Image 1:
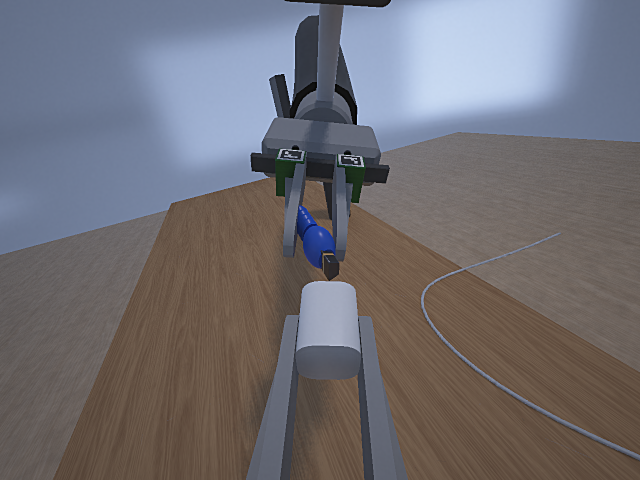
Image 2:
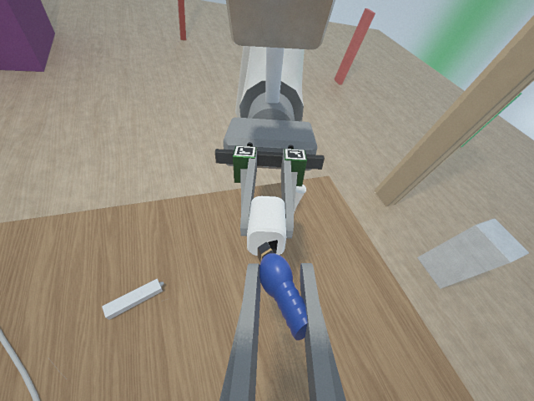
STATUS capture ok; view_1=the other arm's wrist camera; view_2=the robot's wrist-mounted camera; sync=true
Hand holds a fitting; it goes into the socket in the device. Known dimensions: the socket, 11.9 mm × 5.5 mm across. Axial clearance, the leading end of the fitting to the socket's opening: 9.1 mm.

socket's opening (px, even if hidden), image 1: [320, 300]
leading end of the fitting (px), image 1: [334, 270]
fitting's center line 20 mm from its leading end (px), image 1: [314, 241]
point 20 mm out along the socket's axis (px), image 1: [321, 265]
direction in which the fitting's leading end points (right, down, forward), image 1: [0.41, 0.61, -0.68]
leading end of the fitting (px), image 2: [261, 250]
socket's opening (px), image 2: [272, 246]
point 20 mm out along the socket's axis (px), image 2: [271, 280]
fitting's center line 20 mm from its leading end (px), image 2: [280, 284]
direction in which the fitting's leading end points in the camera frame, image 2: [-0.42, -0.58, 0.70]
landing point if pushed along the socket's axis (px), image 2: [262, 236]
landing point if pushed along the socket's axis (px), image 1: [334, 287]
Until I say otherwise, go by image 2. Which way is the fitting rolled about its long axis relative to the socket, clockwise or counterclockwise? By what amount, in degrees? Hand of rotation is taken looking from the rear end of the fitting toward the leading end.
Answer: 0 deg
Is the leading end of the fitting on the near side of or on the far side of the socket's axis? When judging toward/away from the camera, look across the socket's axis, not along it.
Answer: near side
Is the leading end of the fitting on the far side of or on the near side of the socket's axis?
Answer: near side
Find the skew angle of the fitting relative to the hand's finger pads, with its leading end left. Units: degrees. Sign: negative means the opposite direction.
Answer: 26
